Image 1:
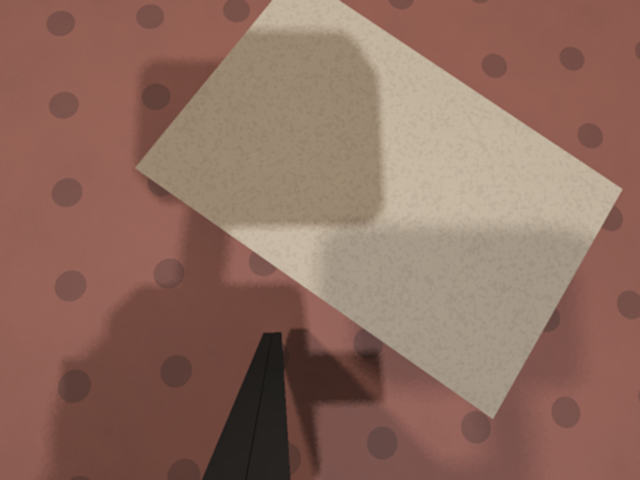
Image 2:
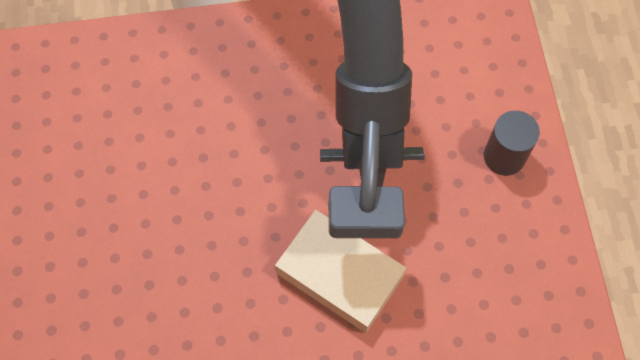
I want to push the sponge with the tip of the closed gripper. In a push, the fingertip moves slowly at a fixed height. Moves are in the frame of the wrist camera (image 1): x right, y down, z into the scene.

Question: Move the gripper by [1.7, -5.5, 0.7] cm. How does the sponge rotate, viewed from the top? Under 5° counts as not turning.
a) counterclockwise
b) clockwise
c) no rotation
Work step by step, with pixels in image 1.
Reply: The push goes from [274, 345] to [332, 164].
In image 1, it goes mostly up.
The center of mass is at [373, 194]. Projected to the push's height, it's at [370, 198].
The push's line passes left of the center of mass.
Pushing up, left of the center of mass, turns it clockwise.
Answer: b
